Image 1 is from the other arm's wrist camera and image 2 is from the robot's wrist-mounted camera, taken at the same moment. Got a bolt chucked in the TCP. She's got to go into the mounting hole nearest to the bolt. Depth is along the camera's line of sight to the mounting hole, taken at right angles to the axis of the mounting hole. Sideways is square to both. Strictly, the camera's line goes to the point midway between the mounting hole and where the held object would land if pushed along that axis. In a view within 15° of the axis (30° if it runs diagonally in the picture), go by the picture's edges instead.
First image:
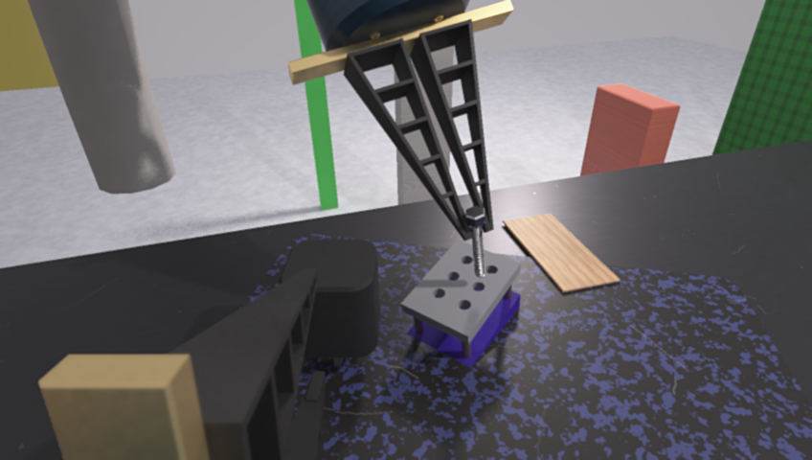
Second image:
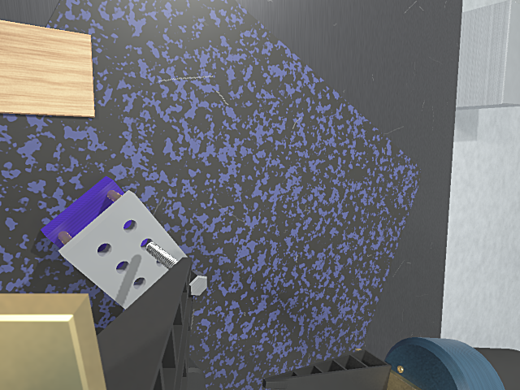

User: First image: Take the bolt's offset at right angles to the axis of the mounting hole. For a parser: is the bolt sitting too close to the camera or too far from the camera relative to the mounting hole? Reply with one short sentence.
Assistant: It is too far from the camera.
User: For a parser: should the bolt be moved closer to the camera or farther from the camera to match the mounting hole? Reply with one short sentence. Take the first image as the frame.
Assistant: It should be moved closer to the camera.
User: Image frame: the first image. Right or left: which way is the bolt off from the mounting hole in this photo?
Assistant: It's off to the right.
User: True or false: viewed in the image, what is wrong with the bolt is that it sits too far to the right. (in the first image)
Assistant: True
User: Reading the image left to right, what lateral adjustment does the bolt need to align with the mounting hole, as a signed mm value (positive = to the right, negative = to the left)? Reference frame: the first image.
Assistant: -1 mm
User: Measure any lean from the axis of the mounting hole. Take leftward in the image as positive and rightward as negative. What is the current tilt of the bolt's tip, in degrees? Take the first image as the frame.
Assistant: -2°
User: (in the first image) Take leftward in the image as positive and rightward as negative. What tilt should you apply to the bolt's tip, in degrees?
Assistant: 2°
